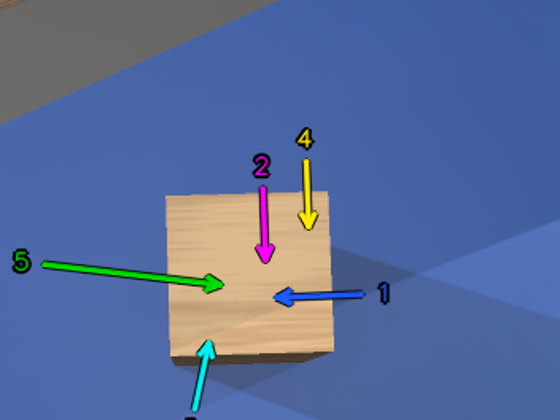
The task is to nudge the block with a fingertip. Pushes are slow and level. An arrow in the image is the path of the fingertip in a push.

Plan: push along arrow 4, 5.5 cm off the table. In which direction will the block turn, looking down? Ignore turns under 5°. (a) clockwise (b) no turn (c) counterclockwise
a
